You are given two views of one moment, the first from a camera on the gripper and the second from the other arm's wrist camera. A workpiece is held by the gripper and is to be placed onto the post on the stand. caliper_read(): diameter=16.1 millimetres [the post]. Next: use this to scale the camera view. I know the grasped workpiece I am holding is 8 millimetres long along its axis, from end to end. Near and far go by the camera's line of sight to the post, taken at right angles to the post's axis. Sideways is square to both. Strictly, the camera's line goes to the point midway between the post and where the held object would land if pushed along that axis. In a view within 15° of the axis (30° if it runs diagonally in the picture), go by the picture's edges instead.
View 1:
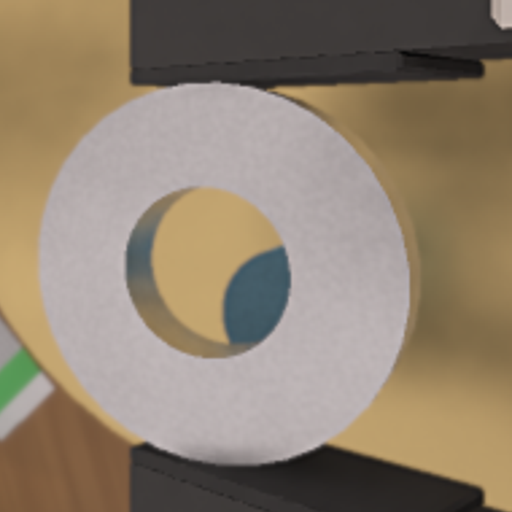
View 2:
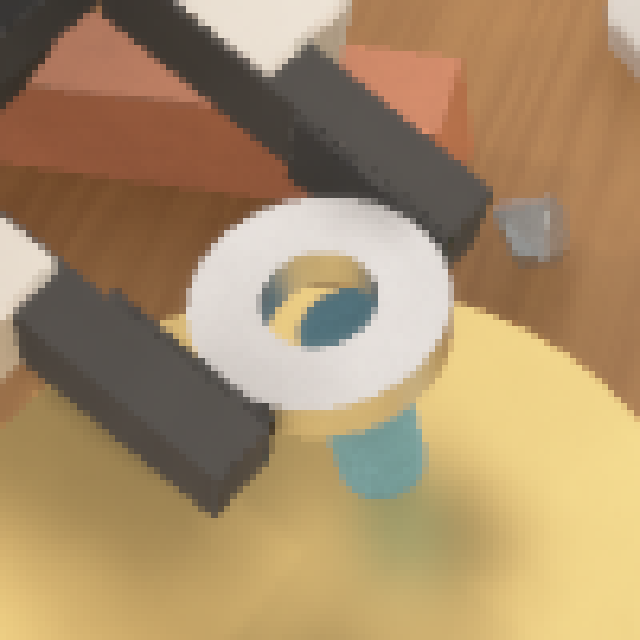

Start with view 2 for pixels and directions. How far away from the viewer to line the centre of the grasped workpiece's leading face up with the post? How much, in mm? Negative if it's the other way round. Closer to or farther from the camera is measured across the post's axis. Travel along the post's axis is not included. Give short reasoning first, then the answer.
View 2: leading end at (326, 329), post at (348, 329)
View 1: leading end at (227, 263), post at (289, 317)
Let g be the gap along the axis, d the offset away from view 2's camera, and s the offset to the right in view 2
s ≈ -3.2 mm
In view 2 it looks 0.7 mm out along the axis: 0.6 g + 0.8 d + 0.01 s = 0.7
In view 1 it looks -8.1 mm across the axis (down is positive): 0.97 d + 0.24 s = -8.1
Solving: g = 11.3 mm, d = -7.6 mm
Answer: 7.6
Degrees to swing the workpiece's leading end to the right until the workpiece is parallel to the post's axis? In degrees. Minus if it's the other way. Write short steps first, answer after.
Leading end at (326, 329)
10 mm back along its center line: (316, 289)
If it were straight, that would be at (315, 289)
The difference has a component of 1.4 px to the right
At about 7.0 px/mm, that's 1.4 / 7.0 = 0.2 mm
Its tail end leans asin(0.2 / 10) = 1° that way, so its leading end points to the left
Answer: 1
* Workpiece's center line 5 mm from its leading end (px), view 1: (212, 269)
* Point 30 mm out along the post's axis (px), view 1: (207, 371)
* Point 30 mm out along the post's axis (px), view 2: (316, 204)
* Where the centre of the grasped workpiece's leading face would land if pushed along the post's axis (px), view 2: (338, 372)
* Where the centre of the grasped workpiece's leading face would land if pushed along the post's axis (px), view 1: (255, 253)
